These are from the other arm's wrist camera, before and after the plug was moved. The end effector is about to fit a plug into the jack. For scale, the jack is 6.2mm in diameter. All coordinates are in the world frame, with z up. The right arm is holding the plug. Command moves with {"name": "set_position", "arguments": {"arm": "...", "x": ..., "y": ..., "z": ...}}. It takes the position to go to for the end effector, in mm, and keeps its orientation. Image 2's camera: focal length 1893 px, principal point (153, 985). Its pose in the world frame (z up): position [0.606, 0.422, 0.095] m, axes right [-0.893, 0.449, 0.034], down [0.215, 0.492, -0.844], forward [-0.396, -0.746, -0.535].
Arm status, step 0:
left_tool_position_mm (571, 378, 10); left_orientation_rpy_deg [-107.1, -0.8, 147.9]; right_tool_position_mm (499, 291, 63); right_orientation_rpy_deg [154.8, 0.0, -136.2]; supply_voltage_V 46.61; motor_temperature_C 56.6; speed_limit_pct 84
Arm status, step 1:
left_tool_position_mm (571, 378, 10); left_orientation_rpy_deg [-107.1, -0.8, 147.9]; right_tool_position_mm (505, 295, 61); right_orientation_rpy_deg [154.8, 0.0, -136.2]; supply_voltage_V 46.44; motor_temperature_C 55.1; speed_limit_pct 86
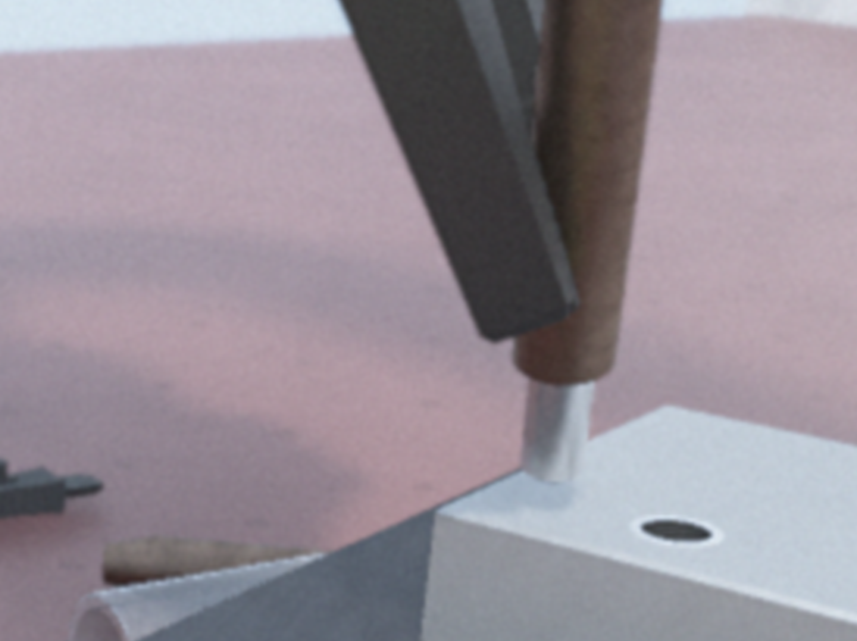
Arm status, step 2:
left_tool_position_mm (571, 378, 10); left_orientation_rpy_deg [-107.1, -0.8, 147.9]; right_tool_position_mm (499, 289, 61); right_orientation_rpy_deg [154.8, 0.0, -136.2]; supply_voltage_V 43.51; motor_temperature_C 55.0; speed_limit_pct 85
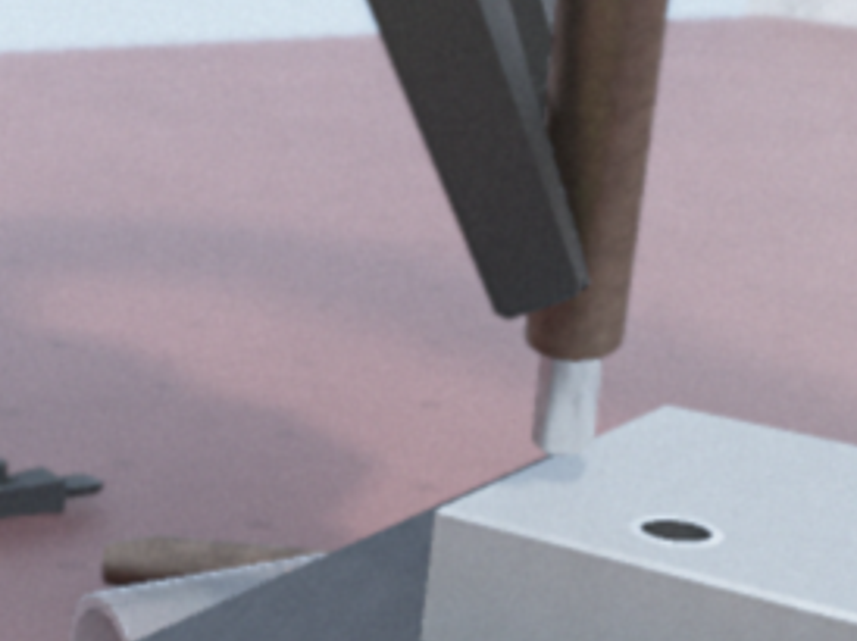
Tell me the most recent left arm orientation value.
[-107.1, -0.8, 147.9]
